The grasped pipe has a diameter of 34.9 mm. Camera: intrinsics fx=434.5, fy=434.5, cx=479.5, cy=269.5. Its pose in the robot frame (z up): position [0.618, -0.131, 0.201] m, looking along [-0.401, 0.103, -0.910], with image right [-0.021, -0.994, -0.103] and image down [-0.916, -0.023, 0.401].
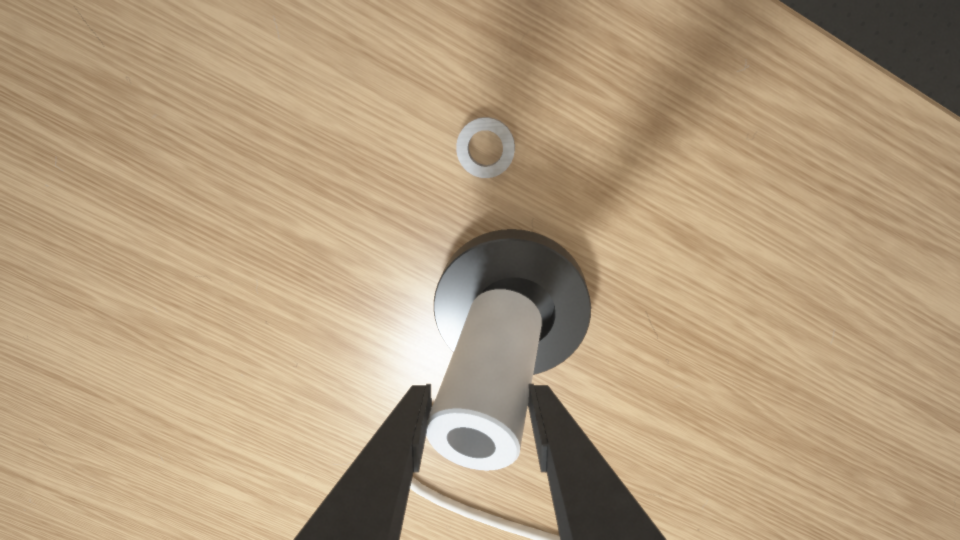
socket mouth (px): (514, 313)
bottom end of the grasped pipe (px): (505, 318)
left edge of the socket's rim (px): (475, 310)
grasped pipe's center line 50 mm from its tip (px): (481, 403)
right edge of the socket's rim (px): (555, 317)
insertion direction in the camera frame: [0.10, -0.40, 0.91]
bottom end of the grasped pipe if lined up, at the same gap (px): (514, 319)
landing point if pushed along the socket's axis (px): (505, 313)
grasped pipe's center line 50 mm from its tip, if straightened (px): (498, 385)
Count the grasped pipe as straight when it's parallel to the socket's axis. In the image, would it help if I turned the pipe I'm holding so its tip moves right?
No
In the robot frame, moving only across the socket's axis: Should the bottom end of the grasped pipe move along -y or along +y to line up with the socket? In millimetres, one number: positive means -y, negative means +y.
4.5
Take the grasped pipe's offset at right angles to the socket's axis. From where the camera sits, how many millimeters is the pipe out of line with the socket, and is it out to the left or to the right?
4.5 mm, to the left
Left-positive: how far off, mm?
4.5 mm
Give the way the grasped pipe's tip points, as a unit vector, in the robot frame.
[0.20, -0.13, -0.97]
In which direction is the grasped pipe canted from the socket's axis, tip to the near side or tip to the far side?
near side
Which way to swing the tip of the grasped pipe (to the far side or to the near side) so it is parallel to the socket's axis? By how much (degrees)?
far side, 12°
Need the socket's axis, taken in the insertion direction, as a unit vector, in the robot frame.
[0.00, 0.00, -1.00]
